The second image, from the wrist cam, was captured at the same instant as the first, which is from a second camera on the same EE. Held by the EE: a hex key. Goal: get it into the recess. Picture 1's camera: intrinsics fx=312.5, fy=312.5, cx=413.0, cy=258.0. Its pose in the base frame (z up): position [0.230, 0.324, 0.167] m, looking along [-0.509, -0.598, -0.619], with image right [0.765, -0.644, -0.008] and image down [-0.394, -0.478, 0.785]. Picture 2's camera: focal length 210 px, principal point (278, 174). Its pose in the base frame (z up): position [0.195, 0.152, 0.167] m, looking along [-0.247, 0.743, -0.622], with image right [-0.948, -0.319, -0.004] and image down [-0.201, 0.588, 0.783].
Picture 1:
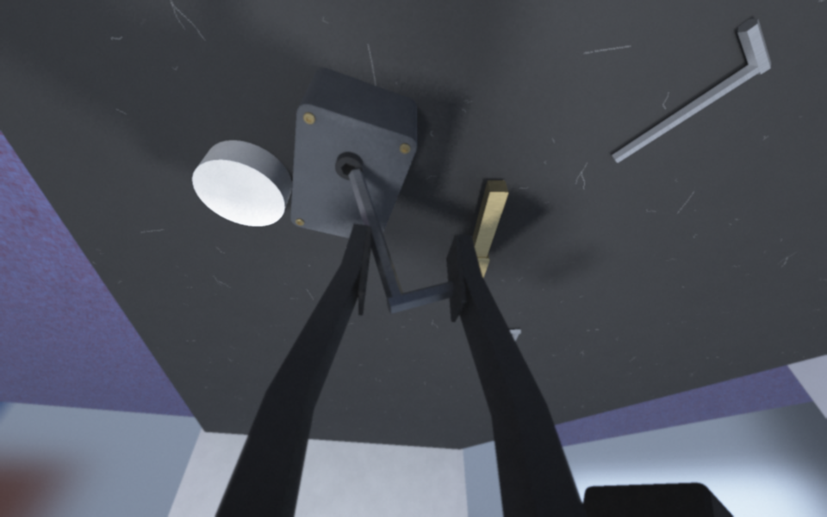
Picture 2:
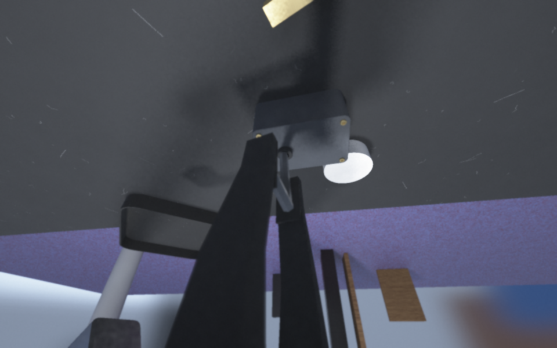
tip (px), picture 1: (355, 173)
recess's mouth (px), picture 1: (348, 169)
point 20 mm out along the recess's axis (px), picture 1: (342, 197)
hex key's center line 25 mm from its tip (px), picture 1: (369, 215)
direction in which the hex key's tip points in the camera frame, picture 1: [-0.32, -0.85, 0.42]
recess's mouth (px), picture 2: (285, 155)
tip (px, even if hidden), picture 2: (283, 155)
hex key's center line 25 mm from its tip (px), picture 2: (284, 168)
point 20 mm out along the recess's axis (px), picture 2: (285, 173)
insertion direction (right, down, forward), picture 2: [0.00, -0.78, 0.62]
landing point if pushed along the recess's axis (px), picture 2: (283, 153)
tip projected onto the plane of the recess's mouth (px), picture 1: (356, 170)
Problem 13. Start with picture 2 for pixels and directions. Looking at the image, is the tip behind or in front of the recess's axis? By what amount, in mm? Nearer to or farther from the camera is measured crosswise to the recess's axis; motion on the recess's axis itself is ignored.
3.2 mm in front
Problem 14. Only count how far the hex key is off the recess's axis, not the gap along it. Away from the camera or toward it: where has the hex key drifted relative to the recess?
Toward it
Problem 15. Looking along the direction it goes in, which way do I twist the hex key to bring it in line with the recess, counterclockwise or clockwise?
Twist it 11° clockwise.
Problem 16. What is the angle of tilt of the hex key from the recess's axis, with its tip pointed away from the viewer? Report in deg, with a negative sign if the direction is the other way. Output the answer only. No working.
+22
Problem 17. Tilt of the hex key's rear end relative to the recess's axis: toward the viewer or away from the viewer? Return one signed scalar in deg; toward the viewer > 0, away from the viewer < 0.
+22
